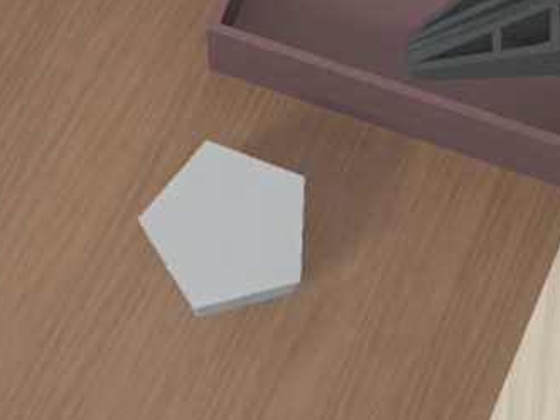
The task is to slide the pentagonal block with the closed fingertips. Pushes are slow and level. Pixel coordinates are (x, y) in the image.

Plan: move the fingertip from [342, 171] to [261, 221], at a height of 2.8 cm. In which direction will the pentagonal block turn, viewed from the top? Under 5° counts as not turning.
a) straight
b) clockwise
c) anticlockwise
a
